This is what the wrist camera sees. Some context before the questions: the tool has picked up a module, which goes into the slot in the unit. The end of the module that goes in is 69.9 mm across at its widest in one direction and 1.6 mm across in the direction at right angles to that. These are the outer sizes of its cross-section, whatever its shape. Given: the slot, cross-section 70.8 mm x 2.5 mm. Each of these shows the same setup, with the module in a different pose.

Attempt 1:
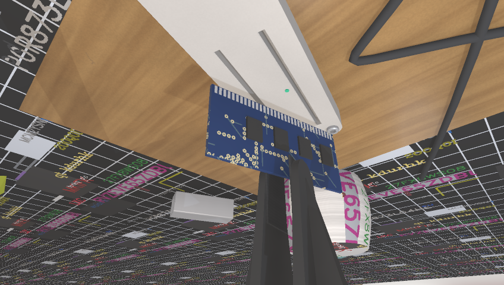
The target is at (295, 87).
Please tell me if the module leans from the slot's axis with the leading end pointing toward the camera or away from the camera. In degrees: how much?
toward, 2°
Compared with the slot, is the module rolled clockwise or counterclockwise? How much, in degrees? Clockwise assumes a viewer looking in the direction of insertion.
counterclockwise, 26°
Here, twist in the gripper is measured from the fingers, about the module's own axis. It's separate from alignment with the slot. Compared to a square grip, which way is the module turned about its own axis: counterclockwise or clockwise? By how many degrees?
counterclockwise, 26°
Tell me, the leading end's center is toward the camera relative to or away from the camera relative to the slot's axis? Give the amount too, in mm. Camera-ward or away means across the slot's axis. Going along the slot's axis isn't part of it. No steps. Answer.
away, 2.6 mm
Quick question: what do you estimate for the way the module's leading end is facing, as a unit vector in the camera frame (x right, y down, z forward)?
[-0.01, -0.87, 0.49]

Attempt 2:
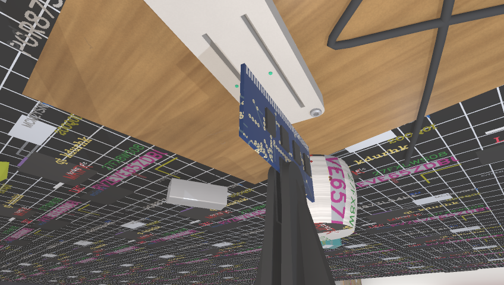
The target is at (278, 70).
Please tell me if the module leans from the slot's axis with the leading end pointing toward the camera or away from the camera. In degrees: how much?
0°
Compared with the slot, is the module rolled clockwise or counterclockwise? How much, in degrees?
0°
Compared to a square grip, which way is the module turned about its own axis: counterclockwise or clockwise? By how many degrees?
0°
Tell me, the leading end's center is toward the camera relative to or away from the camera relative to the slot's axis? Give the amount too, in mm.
0.0 mm
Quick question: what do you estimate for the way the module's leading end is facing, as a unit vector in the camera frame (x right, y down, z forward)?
[0.00, -0.86, 0.52]

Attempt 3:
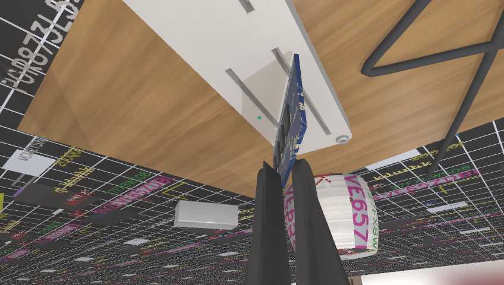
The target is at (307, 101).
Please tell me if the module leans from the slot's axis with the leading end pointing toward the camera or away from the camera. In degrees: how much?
away, 2°
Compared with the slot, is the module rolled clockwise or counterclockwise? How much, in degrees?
clockwise, 31°
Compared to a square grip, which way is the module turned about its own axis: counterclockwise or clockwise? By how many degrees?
clockwise, 31°
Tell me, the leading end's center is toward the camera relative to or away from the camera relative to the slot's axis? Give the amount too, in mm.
away, 0.9 mm
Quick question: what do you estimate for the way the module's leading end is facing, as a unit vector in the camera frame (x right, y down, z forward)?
[0.00, -0.86, 0.52]

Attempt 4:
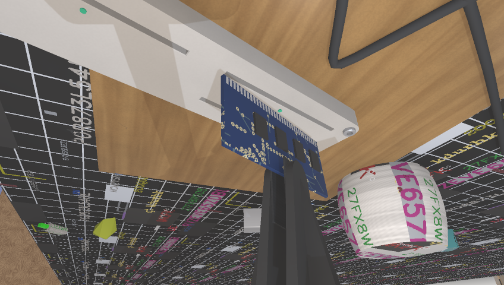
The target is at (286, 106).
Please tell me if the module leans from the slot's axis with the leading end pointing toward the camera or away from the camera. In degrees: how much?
0°
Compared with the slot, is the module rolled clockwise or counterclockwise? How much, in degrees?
clockwise, 11°
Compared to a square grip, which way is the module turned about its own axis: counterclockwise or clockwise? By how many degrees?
counterclockwise, 12°
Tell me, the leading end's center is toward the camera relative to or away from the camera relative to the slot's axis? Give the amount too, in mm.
toward, 3.5 mm
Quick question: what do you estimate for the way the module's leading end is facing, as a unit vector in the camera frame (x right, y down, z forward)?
[-0.06, -0.85, 0.53]

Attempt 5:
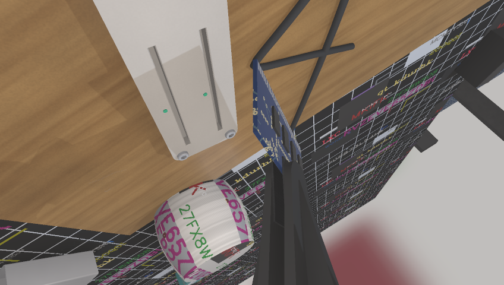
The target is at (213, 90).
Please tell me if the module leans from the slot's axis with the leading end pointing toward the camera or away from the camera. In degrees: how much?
away, 11°
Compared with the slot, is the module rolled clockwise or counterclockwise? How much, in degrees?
counterclockwise, 21°
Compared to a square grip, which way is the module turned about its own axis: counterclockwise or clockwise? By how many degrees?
clockwise, 8°
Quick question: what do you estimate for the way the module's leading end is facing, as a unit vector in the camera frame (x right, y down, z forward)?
[0.00, -0.86, 0.52]

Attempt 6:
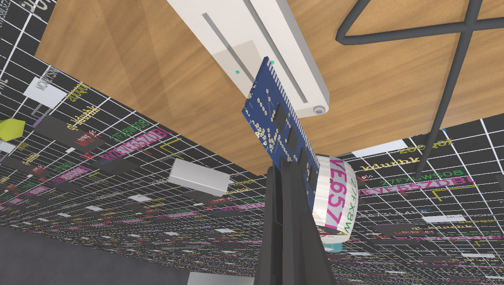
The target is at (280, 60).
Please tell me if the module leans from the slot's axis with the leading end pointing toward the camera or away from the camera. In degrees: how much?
away, 9°
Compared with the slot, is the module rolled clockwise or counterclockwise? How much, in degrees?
0°
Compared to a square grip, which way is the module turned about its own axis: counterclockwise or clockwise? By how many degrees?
clockwise, 2°
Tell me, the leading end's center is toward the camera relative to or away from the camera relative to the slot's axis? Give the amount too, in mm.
away, 10.5 mm
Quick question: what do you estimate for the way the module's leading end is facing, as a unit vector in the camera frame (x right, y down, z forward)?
[0.26, -0.75, 0.60]

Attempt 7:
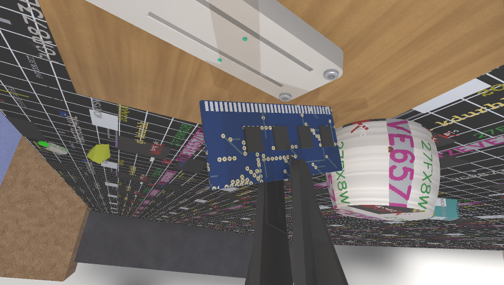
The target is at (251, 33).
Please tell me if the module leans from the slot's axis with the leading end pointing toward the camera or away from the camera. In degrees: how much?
toward, 13°
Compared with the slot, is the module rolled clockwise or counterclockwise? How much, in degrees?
counterclockwise, 2°
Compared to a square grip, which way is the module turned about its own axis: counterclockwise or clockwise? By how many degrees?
counterclockwise, 29°
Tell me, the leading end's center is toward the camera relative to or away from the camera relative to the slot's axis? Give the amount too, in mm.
away, 15.2 mm
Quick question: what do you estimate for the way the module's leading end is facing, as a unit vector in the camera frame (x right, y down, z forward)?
[-0.14, -0.98, 0.13]

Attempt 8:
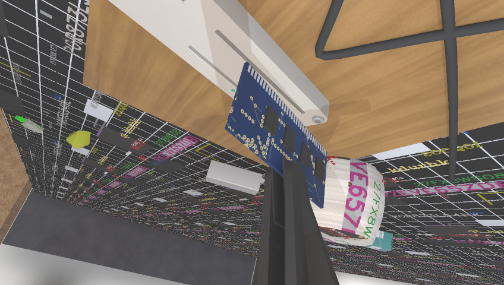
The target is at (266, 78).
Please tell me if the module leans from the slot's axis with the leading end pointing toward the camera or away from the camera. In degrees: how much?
away, 7°
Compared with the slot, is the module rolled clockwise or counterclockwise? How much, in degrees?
clockwise, 3°
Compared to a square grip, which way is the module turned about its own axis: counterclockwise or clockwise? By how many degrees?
counterclockwise, 8°
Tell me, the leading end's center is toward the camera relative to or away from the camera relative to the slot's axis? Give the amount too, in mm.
toward, 6.3 mm
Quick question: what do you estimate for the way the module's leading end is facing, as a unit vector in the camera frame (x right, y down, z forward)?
[0.19, -0.84, 0.51]
